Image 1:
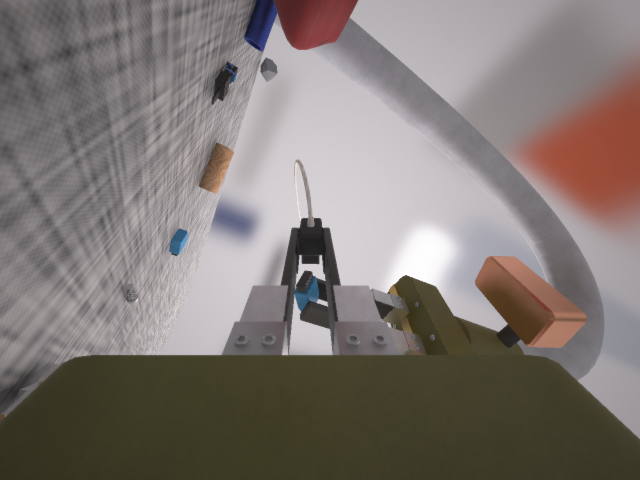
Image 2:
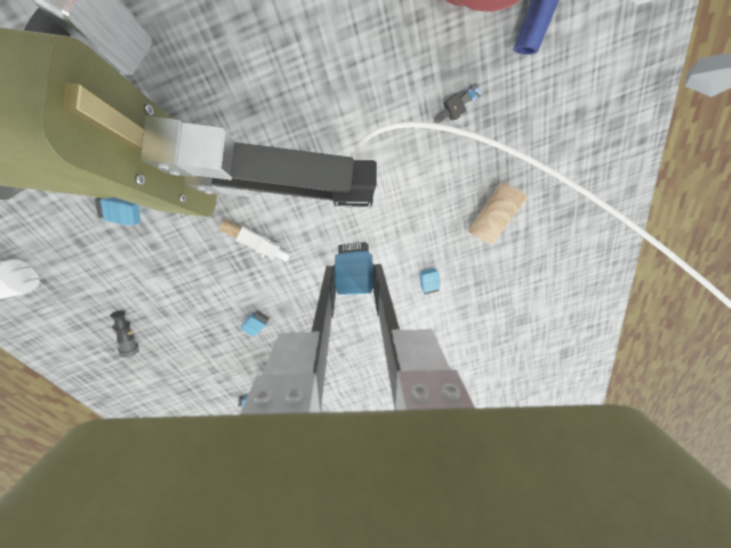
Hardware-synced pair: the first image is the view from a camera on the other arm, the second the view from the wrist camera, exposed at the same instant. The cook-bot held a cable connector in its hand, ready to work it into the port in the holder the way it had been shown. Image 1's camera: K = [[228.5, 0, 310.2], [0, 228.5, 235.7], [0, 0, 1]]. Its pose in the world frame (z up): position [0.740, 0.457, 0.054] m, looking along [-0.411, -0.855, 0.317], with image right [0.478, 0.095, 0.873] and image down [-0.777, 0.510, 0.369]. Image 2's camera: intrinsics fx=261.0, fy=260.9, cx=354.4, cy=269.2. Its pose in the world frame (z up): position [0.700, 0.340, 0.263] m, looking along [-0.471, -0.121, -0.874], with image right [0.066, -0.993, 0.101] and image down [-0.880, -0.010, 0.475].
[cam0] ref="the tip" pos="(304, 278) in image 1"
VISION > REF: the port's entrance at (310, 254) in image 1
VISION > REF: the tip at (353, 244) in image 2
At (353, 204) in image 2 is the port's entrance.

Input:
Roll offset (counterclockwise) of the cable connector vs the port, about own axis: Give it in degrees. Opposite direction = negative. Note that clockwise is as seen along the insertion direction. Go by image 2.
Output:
21
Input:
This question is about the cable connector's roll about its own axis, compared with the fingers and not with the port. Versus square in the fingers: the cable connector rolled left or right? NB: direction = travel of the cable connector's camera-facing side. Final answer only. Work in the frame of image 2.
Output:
Left
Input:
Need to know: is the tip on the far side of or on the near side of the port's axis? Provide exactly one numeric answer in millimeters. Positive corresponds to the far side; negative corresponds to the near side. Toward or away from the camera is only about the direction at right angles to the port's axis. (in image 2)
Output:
5.2
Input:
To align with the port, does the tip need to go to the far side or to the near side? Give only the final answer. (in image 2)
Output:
Near side
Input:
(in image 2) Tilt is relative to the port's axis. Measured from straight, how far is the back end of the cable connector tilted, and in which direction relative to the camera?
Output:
8°, toward the camera
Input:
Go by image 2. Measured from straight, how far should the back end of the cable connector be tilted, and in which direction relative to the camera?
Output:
8°, away from the camera
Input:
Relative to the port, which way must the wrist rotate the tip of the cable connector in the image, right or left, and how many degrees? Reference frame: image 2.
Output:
Right, 2 degrees
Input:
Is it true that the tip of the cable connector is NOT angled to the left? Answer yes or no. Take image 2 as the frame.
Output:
no
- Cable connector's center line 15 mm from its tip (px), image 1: (307, 291)
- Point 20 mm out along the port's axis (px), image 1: (311, 275)
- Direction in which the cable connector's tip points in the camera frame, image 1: [-0.14, -0.83, -0.54]
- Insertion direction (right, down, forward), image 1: [0.00, -0.86, -0.51]
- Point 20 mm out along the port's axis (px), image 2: (352, 238)
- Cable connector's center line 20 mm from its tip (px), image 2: (354, 277)
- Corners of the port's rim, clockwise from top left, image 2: (336, 202), (369, 203), (369, 206), (337, 206)
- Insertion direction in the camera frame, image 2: [0.01, -1.00, 0.01]
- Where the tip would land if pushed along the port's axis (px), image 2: (353, 206)
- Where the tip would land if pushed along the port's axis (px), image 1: (303, 254)
